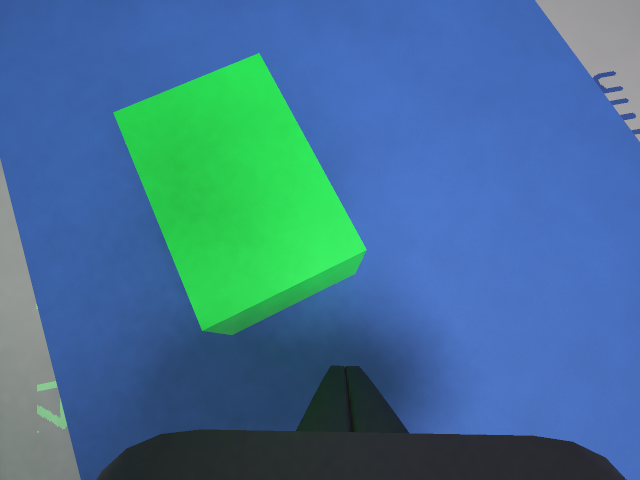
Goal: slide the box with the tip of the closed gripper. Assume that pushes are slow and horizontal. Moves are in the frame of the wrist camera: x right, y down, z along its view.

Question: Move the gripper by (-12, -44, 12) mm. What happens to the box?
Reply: It slides, and turns counterclockwise by about 10° (seen from above).
